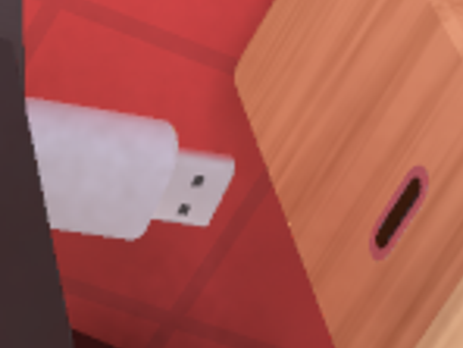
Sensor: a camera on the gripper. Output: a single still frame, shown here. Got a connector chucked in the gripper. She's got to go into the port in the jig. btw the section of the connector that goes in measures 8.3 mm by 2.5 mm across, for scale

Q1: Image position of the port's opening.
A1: [398, 213]
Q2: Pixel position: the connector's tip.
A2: [219, 191]
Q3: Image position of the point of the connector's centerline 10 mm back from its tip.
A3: [123, 176]
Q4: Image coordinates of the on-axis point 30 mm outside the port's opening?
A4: [130, 124]
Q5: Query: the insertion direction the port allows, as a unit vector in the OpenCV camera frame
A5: [0.87, 0.32, 0.36]
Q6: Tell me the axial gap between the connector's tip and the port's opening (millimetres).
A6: 18
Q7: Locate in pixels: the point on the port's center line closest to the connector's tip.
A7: [243, 161]
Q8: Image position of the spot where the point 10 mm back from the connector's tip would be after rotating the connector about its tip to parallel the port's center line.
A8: [127, 162]
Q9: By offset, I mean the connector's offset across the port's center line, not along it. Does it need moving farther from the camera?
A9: No.
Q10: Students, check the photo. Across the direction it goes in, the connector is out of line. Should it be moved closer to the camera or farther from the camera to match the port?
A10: Closer
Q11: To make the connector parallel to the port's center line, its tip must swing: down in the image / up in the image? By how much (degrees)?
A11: 8° down
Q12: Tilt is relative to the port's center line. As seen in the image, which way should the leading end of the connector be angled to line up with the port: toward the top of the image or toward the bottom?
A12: bottom
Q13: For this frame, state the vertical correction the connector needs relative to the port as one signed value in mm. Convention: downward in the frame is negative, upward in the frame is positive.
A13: +3 mm
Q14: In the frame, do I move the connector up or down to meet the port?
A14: up
